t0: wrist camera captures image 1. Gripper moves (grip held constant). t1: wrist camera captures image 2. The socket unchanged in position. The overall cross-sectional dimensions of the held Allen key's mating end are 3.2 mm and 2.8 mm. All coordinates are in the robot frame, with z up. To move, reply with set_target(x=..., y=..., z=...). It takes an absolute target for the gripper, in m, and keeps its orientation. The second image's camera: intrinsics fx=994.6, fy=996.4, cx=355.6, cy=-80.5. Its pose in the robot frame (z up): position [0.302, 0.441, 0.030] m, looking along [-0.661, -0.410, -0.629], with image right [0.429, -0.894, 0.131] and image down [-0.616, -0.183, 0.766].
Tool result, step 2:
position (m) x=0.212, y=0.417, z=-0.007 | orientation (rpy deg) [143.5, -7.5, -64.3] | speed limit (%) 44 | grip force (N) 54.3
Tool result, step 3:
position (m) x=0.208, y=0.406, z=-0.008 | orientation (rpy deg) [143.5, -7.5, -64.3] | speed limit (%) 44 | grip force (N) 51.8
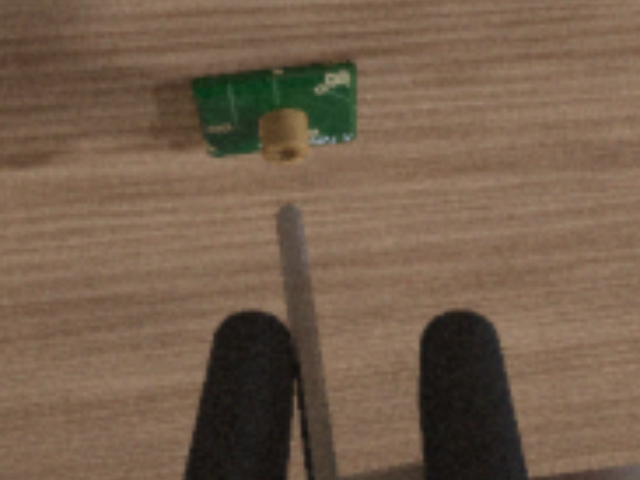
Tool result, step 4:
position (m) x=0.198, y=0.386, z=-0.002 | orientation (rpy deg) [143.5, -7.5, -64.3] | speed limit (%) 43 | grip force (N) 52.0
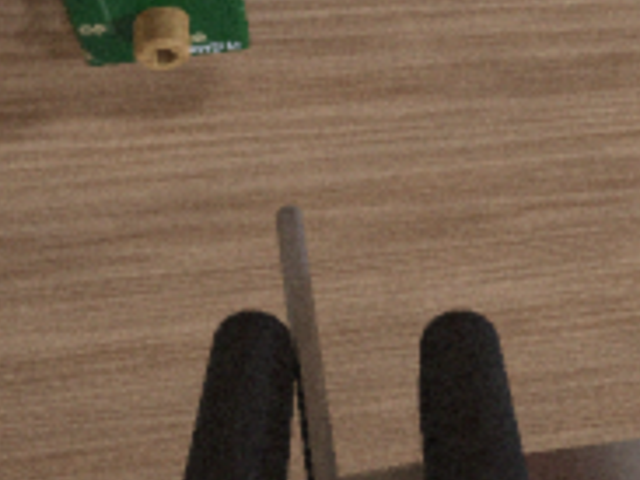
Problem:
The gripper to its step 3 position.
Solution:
set_target(x=0.208, y=0.406, z=-0.008)

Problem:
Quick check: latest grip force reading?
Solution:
52.0 N
